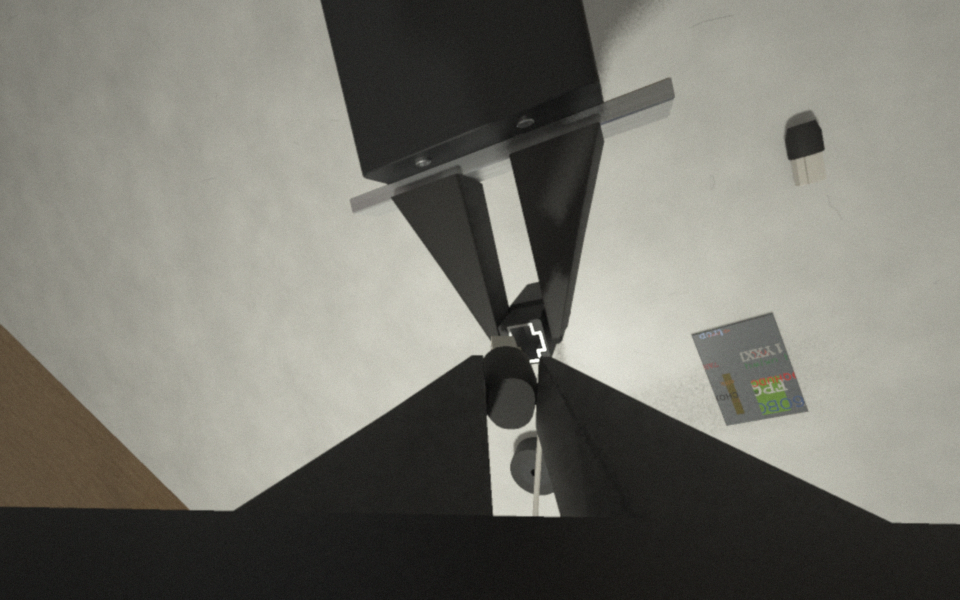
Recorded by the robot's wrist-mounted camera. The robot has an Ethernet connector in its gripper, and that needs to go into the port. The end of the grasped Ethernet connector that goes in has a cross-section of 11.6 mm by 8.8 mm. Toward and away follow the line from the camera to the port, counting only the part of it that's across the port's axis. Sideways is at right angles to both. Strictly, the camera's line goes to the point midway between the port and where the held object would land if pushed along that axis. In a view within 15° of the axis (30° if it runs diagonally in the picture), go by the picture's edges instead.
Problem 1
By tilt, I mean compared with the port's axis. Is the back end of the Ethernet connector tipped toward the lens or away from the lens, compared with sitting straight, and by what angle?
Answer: Toward the lens, 15.0°
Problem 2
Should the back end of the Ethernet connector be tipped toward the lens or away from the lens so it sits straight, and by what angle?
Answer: Away from the lens, 15.0°
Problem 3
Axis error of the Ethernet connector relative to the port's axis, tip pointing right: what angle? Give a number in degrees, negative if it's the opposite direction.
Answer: -13.8
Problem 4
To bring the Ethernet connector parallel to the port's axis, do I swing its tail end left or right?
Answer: Left
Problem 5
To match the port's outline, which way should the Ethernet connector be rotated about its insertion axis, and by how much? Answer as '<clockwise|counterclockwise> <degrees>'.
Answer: counterclockwise 17.7
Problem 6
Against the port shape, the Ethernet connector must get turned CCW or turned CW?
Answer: CCW
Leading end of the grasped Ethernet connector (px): [501, 354]
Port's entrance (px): [524, 343]
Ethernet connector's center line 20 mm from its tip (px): [506, 381]
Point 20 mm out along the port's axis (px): [509, 372]
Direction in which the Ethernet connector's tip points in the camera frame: [0.00, -0.18, 0.98]
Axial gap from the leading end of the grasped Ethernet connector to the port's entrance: 11.9 mm
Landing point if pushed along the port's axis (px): [511, 339]
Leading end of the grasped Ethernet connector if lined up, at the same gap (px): [515, 359]
